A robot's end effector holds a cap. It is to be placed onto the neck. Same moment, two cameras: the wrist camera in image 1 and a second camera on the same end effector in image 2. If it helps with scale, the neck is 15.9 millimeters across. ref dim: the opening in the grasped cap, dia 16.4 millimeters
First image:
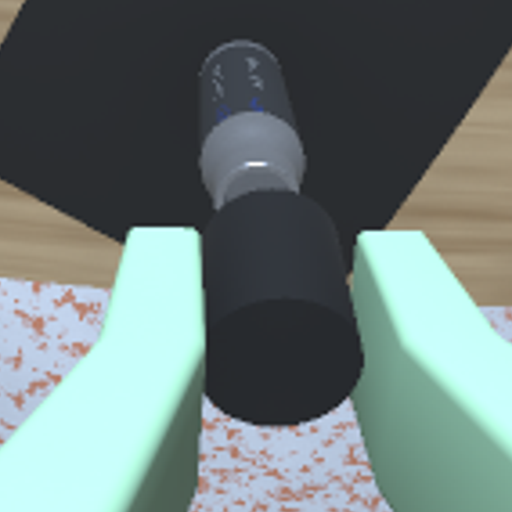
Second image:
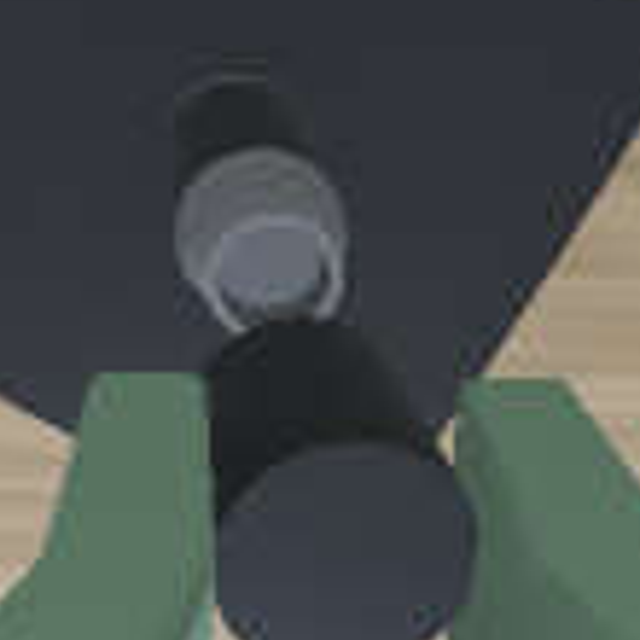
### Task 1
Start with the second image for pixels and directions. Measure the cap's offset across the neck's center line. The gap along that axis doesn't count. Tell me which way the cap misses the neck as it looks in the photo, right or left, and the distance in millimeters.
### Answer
Left, 1.5 millimeters
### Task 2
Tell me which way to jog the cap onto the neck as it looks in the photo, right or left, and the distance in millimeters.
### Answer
Right, 1.5 millimeters
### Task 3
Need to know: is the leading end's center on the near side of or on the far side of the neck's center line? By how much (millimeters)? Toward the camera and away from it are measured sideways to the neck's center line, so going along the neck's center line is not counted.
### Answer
Far side, 5.1 mm
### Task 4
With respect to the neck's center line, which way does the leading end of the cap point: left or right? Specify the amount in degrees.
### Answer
Left, 2°
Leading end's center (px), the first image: (269, 248)
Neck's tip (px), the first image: (257, 202)
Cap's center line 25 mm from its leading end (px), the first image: (278, 343)
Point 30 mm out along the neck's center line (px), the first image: (269, 288)
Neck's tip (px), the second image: (274, 278)
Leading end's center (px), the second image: (296, 417)
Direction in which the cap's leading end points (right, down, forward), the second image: [-0.05, -0.11, 0.99]
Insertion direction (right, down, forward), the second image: [-0.02, -0.13, 0.99]
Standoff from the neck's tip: 26.5 mm
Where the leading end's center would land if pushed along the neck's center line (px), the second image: (272, 323)
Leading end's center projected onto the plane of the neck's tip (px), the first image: (259, 176)
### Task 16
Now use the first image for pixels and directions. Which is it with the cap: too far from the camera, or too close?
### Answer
Too close to the camera, 5.3 mm.
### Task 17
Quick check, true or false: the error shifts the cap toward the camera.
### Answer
True
